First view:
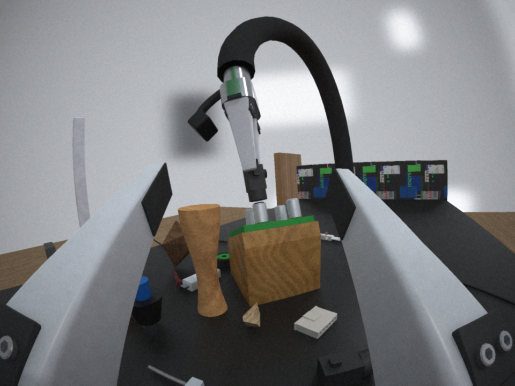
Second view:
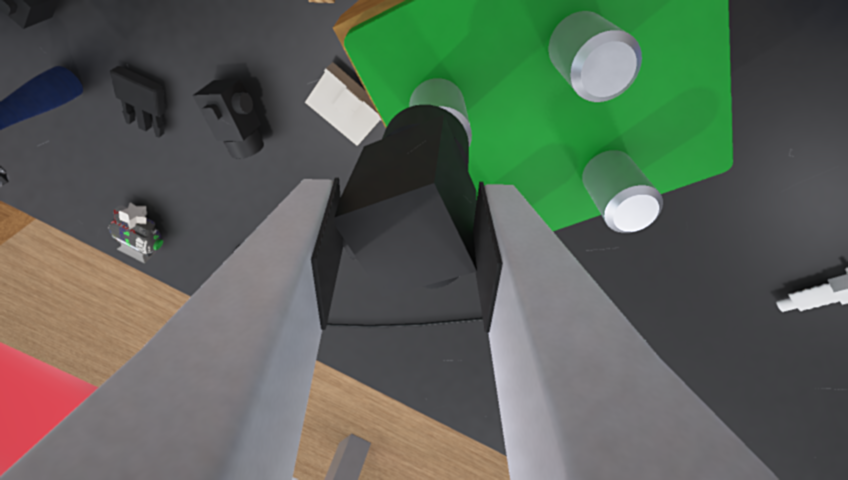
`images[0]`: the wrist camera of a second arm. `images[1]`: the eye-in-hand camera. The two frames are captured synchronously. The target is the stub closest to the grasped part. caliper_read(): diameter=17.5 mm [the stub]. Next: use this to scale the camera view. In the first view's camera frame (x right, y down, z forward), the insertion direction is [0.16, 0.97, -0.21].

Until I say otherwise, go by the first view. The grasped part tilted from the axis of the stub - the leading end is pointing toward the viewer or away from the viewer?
Away
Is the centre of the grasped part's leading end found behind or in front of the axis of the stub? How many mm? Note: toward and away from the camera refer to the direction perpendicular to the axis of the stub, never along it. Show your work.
The first view: leading end at [258, 200], stub at [258, 202]
The second view: leading end at [425, 146], stub at [440, 140]
Let g be the gap along the axis, d the offset away from the first view's camera, and s the offset to the right in the first view
s ≈ 0.0 mm
In the first view it looks 3.1 mm out along the axis: 0.99 g - 0.17 d = 3.1
In the second view it looks -4.0 mm across the axis (right is positive): 1.0 d - 0.01 s = -4.0
Solving: g = 2.4 mm, d = -4.0 mm
=> In front, 4.0 mm
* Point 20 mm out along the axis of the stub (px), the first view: [256, 187]
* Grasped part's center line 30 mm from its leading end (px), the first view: [254, 177]
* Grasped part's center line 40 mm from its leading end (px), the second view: [408, 233]
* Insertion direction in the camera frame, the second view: [-0.01, -0.60, 0.80]
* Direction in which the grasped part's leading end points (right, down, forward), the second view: [0.09, -0.60, 0.80]
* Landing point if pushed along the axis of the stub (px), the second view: [425, 142]
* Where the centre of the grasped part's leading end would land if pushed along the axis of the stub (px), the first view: [258, 202]
